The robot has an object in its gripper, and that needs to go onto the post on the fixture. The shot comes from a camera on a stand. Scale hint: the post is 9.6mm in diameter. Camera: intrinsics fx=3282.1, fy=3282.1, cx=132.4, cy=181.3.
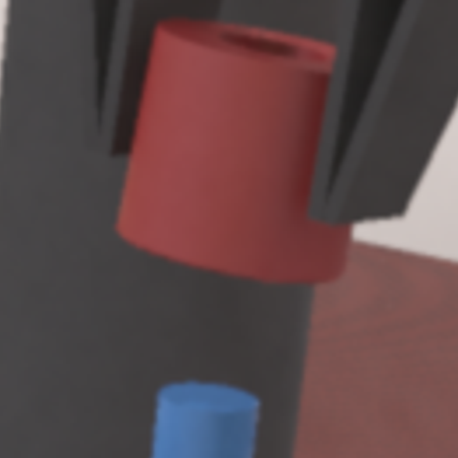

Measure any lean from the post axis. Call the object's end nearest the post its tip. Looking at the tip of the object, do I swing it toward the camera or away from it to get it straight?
Away
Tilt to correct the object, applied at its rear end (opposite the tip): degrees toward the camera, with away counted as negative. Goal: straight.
2°
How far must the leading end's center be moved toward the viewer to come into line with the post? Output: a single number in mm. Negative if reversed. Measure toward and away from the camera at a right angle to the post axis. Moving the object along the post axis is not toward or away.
1
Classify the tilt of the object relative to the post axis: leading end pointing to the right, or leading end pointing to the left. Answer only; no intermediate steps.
Left
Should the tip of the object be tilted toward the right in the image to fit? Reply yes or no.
yes
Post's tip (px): (208, 397)
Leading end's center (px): (230, 252)
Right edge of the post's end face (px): (257, 403)
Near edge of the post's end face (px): (207, 410)
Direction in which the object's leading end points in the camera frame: [-0.19, 0.96, 0.18]
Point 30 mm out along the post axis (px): (241, 95)
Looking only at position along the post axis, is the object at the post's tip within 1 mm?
No
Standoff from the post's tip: 14 mm
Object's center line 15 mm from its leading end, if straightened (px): (246, 99)
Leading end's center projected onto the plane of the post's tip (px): (214, 395)
